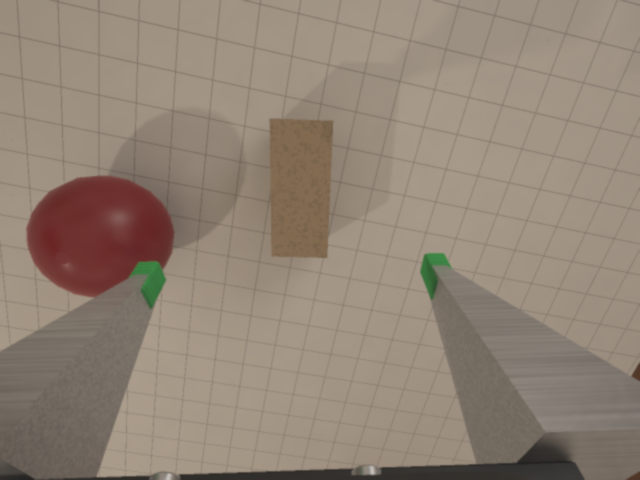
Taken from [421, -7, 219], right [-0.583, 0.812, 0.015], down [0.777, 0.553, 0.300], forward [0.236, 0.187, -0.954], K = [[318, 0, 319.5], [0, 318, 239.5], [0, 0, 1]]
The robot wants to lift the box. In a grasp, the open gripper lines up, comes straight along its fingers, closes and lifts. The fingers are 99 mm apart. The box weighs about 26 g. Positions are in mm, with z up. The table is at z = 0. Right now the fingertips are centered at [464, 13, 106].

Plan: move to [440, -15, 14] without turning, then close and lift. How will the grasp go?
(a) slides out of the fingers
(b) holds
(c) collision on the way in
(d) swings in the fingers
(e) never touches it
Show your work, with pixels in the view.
Open fingertips: [207, 160] and [366, 155]
Their height above the table: 14 mm
Way in: clear.
The fingers overlap it by 29 mm from their tips.
Width at the pads: 33 mm
Once gripped, the pads press on it head-on.
Weight: about 26 g
Center of mass: [301, 187]
The pads can hold that.
Answer: b

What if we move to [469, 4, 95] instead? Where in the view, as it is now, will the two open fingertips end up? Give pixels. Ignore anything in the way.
[150, 259] and [389, 251]

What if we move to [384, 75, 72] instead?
[399, 182] and [612, 176]

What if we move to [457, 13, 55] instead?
[213, 223] and [399, 217]
